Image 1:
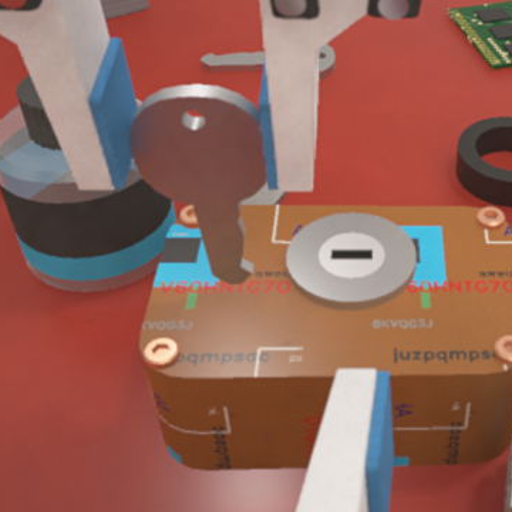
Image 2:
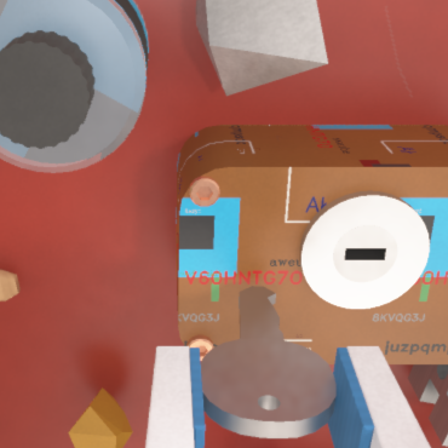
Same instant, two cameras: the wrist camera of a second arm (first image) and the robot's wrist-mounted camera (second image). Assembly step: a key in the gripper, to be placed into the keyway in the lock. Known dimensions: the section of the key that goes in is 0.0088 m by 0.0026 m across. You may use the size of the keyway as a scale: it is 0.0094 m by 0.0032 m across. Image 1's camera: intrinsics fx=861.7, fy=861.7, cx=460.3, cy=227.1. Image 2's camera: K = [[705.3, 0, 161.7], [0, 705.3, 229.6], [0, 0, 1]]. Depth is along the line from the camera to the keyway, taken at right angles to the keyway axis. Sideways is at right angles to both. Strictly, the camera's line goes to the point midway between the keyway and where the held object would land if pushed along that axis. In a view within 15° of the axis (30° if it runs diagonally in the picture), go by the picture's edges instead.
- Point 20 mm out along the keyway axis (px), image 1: [350, 185]
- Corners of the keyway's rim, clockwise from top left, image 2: [345, 248], [386, 248], [384, 260], [344, 260]
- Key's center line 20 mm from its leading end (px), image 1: [218, 209]
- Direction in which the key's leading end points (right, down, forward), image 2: [0.08, -0.42, 0.90]
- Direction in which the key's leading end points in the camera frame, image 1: [0.00, 0.74, 0.67]

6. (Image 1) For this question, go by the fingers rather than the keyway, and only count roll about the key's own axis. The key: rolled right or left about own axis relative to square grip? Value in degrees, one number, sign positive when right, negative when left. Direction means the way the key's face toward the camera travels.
0
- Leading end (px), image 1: [236, 279]

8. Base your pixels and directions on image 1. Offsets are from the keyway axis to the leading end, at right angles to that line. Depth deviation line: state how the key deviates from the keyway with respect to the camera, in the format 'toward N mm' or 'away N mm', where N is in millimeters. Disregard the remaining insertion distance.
toward 6 mm
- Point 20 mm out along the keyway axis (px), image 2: [390, 298]

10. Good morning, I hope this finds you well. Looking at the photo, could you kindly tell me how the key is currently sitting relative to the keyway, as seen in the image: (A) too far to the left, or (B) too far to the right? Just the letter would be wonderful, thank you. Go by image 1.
A

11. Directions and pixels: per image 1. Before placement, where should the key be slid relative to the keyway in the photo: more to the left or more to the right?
It should be slid more to the right.
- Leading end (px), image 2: [257, 291]

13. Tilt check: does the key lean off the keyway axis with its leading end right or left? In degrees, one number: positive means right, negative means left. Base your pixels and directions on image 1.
4

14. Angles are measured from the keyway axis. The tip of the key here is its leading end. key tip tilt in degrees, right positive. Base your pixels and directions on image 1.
4
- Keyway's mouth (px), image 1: [351, 254]
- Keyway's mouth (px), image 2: [365, 254]
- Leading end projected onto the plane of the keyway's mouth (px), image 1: [237, 283]
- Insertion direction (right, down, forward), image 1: [-0.07, 0.75, 0.66]
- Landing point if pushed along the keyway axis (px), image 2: [256, 288]

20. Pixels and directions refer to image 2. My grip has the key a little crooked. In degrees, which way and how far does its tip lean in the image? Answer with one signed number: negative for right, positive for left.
-4°

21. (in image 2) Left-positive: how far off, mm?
26 mm

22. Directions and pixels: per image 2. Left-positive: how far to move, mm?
-26 mm
